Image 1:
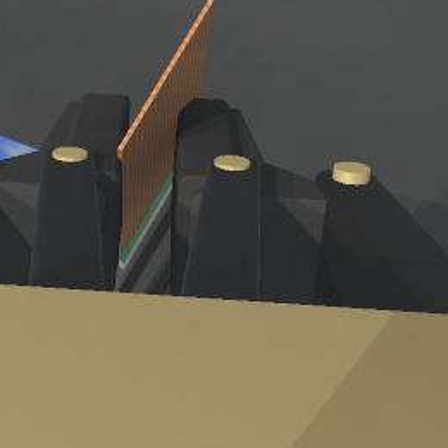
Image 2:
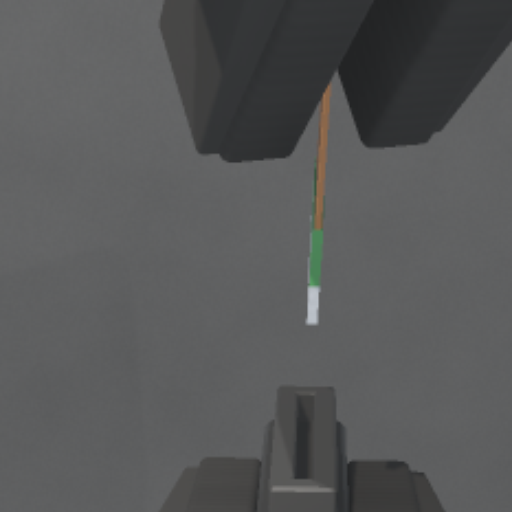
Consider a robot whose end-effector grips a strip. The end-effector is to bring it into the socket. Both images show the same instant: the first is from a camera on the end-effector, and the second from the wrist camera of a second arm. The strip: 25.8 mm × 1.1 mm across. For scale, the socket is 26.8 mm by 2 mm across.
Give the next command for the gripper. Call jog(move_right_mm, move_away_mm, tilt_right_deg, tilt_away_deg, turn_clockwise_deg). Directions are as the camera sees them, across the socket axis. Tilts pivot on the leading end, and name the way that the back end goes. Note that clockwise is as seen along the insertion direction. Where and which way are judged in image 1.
jog(-0.3, 0.2, 0, 5, 0)
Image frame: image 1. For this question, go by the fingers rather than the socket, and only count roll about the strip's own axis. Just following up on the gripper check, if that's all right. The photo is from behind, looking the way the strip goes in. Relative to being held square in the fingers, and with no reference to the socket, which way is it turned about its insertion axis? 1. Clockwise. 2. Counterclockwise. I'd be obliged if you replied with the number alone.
1
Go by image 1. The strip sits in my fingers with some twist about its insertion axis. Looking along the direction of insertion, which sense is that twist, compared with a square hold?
Clockwise
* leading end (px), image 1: x=156, y=209
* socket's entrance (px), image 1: x=151, y=246
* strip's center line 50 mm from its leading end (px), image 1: x=165, y=86
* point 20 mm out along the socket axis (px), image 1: x=155, y=204
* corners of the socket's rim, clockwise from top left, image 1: x=179, y=190, x=188, y=195, x=122, y=304, x=113, y=299
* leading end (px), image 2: x=313, y=280
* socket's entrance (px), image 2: x=305, y=432
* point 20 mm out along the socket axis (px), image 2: x=310, y=264
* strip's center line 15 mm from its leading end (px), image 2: x=322, y=143
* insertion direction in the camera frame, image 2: [0.02, 0.88, 0.48]
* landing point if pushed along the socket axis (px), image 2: x=308, y=432
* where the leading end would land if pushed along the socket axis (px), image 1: x=153, y=247
